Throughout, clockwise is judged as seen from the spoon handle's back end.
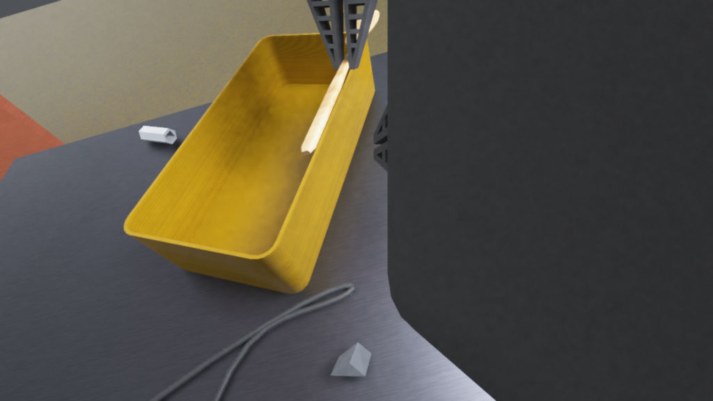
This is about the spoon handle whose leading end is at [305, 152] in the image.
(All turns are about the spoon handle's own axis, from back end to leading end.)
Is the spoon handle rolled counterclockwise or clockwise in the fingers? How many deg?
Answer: 25° clockwise
